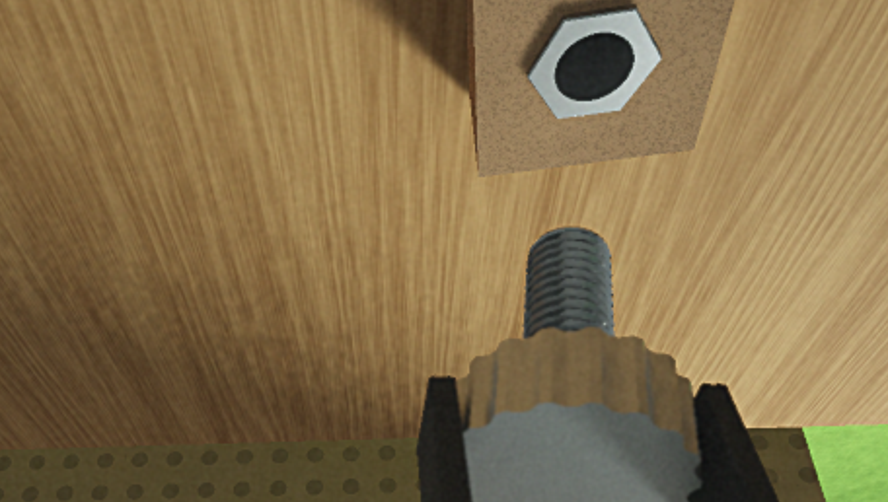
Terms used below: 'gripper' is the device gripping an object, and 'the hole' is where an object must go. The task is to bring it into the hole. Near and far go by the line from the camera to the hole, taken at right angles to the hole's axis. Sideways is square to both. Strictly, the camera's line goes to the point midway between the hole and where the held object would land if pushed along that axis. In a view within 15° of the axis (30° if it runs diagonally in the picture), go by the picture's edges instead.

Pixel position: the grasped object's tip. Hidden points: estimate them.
(567, 256)
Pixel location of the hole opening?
(593, 68)
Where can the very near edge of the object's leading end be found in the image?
(561, 227)
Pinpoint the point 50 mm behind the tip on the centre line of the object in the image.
(567, 417)
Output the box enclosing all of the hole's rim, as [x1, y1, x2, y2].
[554, 32, 634, 101]
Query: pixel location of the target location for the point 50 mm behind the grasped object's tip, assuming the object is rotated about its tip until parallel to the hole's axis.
(599, 436)
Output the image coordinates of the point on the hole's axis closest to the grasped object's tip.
(629, 222)
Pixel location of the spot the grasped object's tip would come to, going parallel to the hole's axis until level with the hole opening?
(541, 106)
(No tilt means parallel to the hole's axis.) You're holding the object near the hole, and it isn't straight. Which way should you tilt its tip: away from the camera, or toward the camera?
toward
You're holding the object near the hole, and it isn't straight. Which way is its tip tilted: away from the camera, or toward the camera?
away
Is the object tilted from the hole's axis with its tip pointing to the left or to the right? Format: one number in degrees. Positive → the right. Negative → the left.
6
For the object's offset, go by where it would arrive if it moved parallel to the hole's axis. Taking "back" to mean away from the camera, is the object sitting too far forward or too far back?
too far back
